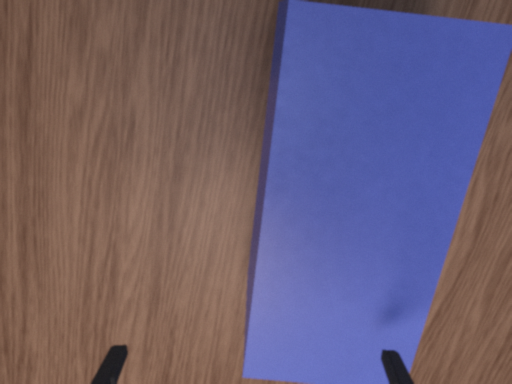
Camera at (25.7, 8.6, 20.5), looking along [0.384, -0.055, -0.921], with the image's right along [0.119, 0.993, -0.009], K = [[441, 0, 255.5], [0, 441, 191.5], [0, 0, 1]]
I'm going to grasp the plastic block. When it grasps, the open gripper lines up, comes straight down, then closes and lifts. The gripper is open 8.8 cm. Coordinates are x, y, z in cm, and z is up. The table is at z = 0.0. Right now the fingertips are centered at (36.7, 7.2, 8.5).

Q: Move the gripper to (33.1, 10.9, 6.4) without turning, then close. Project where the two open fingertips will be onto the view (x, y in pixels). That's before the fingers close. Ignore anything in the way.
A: (222, 219) and (470, 224)

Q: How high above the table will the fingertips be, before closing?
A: 6.4 cm

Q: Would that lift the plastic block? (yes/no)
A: yes
